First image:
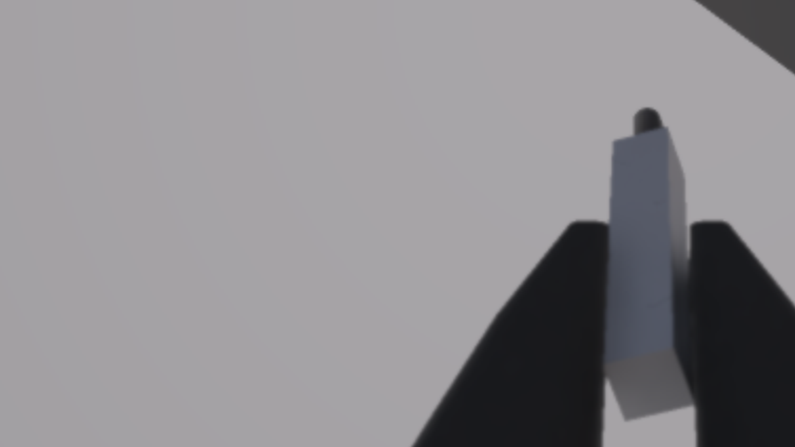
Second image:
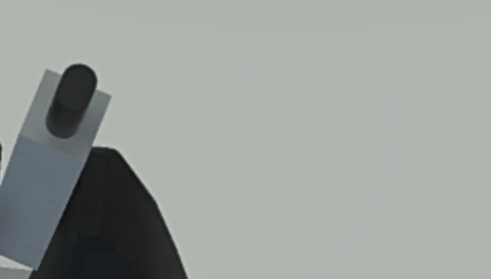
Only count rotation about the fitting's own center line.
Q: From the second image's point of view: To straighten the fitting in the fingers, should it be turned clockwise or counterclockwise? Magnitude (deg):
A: 17° counterclockwise

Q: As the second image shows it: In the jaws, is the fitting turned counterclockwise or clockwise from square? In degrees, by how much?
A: 17° clockwise

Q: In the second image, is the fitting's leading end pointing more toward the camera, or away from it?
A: Toward

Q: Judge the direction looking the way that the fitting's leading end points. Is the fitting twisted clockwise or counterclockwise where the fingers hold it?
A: Counterclockwise

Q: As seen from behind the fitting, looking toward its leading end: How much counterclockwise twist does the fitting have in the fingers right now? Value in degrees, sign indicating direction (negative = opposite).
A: 17
